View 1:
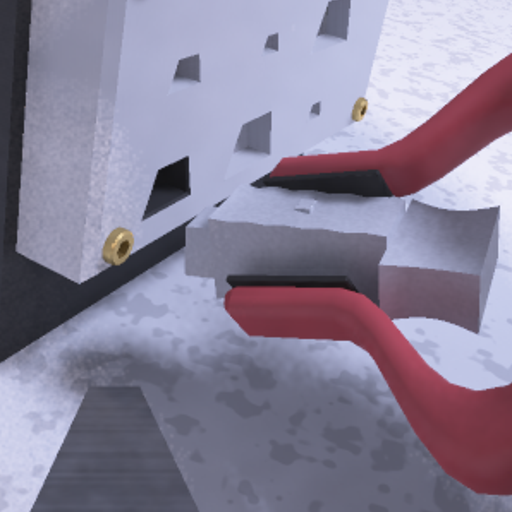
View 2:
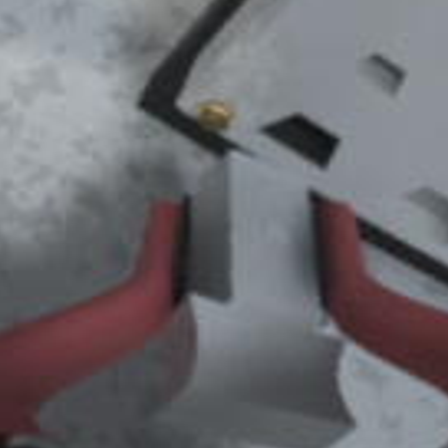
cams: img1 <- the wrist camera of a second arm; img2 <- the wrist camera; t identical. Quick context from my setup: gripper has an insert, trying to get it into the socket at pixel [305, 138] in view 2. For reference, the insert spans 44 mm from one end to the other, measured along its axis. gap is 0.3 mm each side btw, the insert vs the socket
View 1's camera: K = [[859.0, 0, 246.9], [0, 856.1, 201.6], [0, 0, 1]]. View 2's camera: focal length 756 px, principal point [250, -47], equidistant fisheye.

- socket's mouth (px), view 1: [170, 185]
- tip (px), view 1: [198, 236]
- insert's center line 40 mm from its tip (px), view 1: [462, 263]
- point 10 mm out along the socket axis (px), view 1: [221, 207]
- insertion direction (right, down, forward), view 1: [-0.85, -0.36, 0.38]
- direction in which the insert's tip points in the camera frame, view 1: [-0.93, -0.08, 0.36]
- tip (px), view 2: [246, 172]
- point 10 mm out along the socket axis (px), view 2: [293, 185]
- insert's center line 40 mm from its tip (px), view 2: [255, 399]
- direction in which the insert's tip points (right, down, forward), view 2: [-0.03, -0.43, 0.90]
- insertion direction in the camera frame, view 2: [0.23, -0.54, 0.81]
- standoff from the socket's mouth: 11 mm
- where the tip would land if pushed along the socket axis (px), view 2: [261, 123]
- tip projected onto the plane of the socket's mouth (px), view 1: [142, 211]
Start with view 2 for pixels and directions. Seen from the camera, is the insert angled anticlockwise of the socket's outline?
Yes
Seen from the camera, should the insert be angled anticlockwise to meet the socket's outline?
No
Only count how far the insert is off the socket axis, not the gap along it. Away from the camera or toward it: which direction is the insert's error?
Toward the camera.
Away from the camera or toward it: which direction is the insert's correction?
Away from the camera.
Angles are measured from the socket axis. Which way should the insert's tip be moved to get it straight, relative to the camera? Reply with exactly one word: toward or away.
toward
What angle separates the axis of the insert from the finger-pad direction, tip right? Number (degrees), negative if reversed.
-2
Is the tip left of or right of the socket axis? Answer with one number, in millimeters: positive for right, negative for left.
-7
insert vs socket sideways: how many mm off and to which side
7 mm, left
